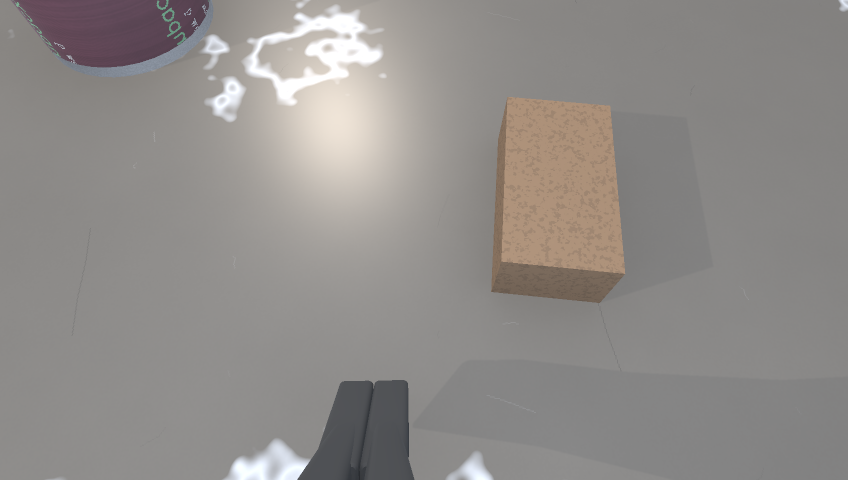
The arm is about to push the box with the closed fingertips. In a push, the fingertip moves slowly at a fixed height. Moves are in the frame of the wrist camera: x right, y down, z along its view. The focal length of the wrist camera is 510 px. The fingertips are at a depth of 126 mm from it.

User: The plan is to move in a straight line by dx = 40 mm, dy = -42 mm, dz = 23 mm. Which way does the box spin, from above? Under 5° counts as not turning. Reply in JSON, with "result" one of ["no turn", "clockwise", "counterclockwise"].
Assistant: {"result": "no turn"}

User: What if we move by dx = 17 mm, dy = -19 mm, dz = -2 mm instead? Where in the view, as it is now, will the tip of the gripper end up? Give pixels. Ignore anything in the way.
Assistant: (442, 336)

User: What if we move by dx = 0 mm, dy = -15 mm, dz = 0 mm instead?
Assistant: (374, 350)

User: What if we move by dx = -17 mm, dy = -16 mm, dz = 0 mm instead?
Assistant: (304, 346)
